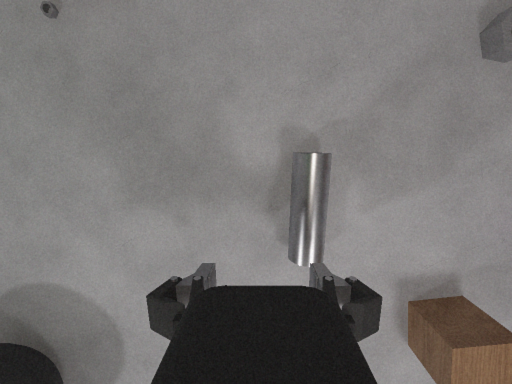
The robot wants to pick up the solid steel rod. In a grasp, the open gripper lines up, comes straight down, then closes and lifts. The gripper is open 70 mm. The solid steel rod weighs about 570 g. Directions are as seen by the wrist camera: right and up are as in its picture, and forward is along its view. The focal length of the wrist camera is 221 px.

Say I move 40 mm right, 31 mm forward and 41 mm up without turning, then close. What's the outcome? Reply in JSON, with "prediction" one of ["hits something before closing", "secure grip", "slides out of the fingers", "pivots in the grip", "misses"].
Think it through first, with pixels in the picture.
Open fingertips: [267, 217] and [346, 216]
Their height above the table: 13 mm
Way in: clear.
The fingers overlap it by 19 mm from their tips.
Width at the pads: 31 mm
Once gripped, the pads press on it head-on.
Weight: about 570 g
Center of mass: [308, 207], 9 mm horizontally from the middle of where it's gripped
The pads can hold that.
Answer: {"prediction": "secure grip"}

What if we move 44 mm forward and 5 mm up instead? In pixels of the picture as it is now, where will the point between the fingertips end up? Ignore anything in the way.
[261, 252]

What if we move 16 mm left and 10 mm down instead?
[241, 289]

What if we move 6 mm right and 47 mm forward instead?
[267, 257]

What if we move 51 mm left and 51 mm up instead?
[194, 207]
